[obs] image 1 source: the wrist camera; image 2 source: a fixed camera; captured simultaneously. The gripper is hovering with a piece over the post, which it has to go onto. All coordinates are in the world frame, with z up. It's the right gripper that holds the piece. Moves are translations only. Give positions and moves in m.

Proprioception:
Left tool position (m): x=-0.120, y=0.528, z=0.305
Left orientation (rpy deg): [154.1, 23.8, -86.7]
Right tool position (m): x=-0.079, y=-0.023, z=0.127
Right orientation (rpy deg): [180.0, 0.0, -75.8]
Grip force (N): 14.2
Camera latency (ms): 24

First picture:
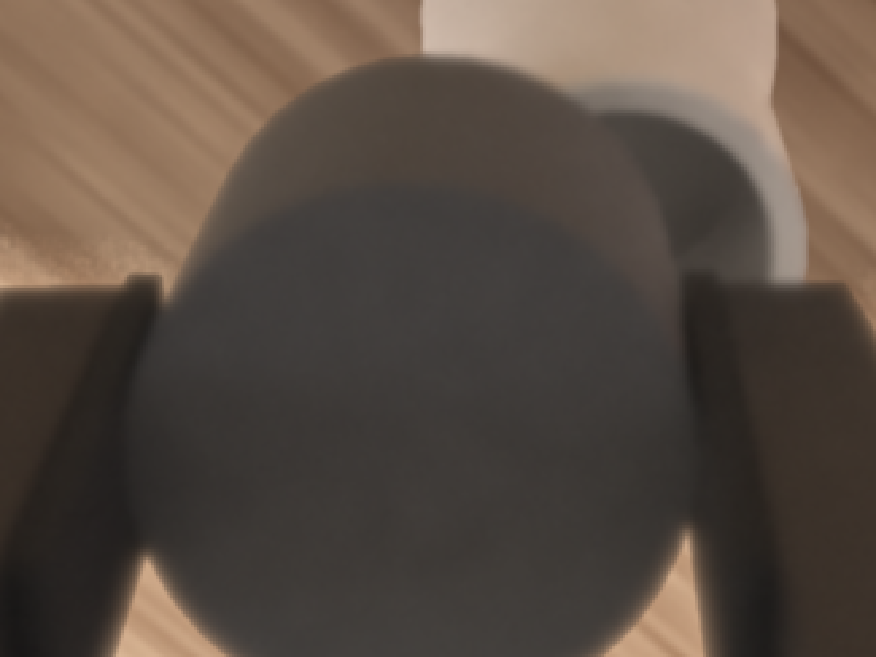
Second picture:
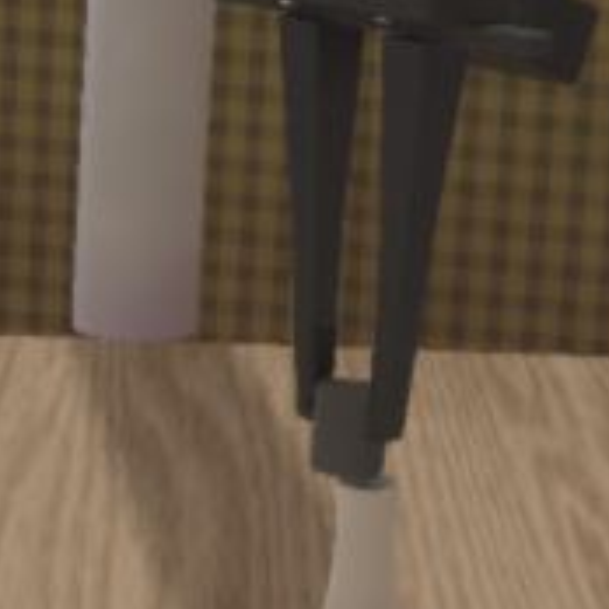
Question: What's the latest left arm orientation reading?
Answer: [154.1, 23.8, -86.7]
